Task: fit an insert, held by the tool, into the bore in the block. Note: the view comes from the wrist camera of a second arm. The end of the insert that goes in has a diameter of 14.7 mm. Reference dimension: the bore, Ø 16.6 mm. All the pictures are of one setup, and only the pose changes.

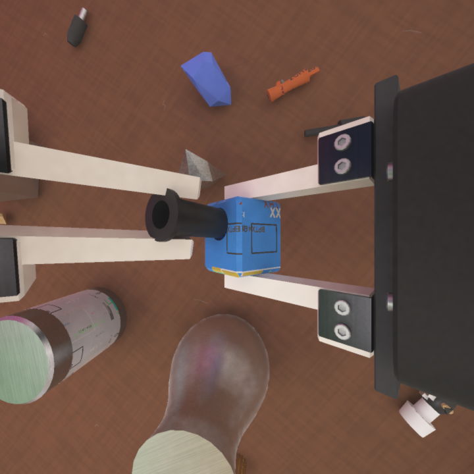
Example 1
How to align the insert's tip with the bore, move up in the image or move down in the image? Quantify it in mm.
0 mm

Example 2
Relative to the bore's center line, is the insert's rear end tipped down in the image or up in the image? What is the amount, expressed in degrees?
Up, 4 degrees
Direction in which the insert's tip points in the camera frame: [0.57, 0.04, 0.82]

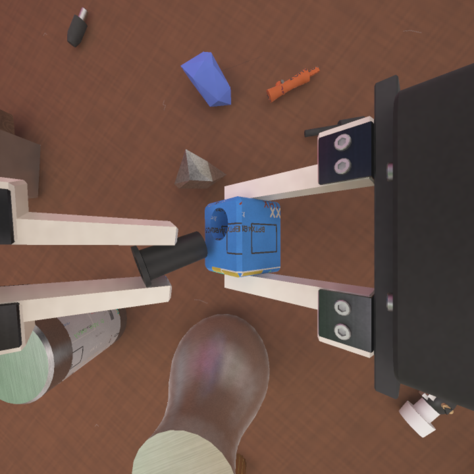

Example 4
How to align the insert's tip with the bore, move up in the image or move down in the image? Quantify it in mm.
Up, 11 mm

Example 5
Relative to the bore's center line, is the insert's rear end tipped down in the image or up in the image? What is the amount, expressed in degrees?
Down, 18 degrees
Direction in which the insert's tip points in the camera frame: [0.81, -0.32, 0.50]

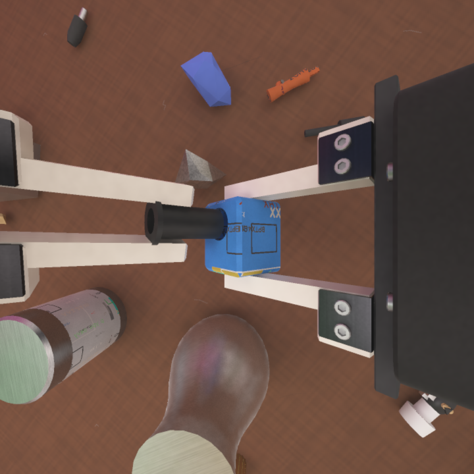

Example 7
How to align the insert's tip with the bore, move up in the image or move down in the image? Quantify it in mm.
0 mm

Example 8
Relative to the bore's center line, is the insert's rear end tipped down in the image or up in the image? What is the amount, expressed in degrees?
0 degrees
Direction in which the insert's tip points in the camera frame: [0.79, 0.00, 0.61]

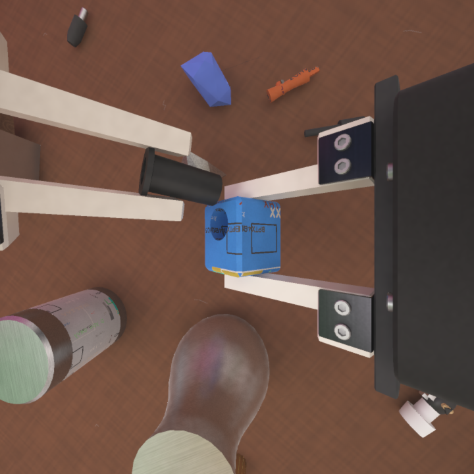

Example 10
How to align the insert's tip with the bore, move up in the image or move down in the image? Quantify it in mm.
Down, 16 mm

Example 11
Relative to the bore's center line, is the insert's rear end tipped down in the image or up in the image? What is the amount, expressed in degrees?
Up, 6 degrees
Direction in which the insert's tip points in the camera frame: [0.84, 0.12, 0.53]

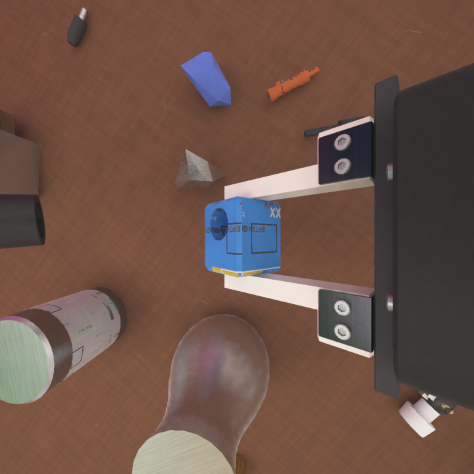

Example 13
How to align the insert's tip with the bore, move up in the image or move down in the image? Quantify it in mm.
Up, 1 mm

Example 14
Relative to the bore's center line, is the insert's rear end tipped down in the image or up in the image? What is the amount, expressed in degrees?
Down, 6 degrees
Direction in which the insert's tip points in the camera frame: [0.80, -0.10, 0.59]
